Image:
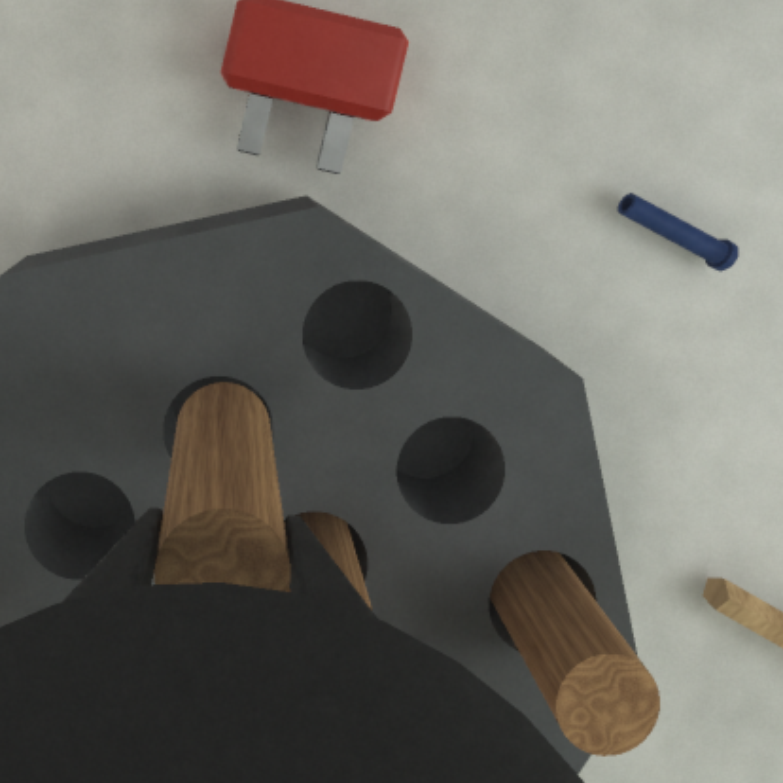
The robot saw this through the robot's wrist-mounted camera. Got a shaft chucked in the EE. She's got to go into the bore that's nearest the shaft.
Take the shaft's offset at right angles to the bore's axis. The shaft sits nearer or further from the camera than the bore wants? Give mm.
Nearer, 4.4 mm.
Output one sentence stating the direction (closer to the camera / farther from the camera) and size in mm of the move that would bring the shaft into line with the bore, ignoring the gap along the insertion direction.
Move it 4.4 mm farther from the camera.
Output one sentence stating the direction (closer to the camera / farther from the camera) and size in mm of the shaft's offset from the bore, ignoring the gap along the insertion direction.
The shaft is 4.4 mm closer to the camera.
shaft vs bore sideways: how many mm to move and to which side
1.2 mm, left
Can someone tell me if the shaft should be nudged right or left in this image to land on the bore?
It should be nudged left.
